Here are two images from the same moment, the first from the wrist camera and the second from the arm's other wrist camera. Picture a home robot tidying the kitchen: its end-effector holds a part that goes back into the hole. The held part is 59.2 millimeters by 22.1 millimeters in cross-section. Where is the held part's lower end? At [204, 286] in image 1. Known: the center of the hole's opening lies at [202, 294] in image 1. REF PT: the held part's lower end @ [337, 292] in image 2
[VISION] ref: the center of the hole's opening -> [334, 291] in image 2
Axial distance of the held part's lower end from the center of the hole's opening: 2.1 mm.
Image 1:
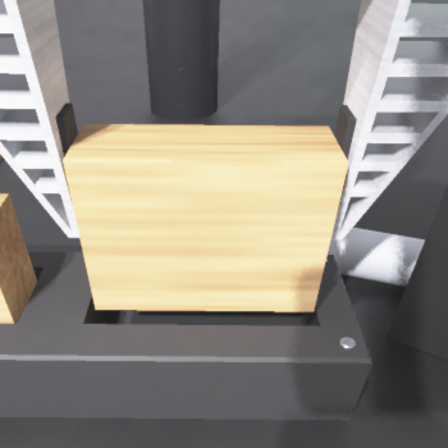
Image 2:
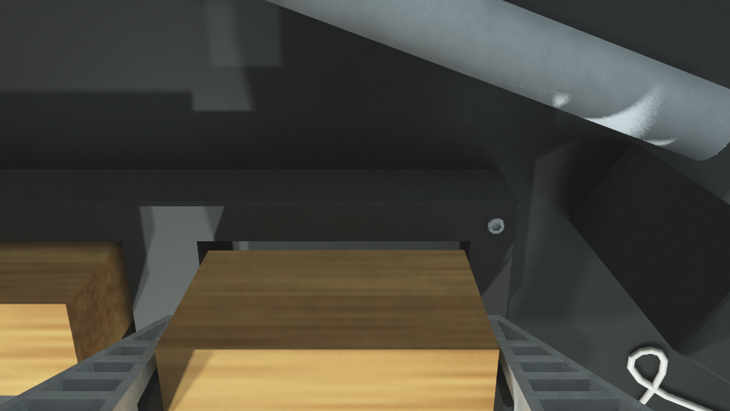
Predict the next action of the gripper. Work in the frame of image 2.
It's lined up and straight, so slide it straight in.
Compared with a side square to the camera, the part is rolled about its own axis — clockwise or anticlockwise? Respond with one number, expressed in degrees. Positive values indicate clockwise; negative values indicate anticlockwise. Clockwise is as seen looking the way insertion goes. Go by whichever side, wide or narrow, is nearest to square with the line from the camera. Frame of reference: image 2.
-5
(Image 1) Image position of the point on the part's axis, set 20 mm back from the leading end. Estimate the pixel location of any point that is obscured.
[205, 221]
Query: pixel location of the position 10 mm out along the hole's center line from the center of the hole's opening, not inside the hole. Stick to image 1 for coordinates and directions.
[202, 265]
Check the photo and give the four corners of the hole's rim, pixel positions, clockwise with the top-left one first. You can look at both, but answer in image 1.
[100, 267], [305, 269], [320, 326], [83, 323]
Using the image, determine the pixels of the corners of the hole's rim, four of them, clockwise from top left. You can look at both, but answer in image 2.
[196, 241], [470, 241], [463, 339], [207, 339]
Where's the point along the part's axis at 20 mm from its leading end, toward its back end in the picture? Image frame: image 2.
[333, 340]
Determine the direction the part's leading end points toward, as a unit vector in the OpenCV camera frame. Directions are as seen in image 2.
[0.00, -0.37, 0.93]
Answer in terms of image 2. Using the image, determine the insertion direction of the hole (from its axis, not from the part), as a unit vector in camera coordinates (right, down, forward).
[0.00, -0.37, 0.93]
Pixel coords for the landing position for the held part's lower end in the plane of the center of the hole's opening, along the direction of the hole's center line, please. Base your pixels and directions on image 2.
[337, 287]
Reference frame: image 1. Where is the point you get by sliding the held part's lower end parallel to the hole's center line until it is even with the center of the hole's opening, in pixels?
[204, 292]
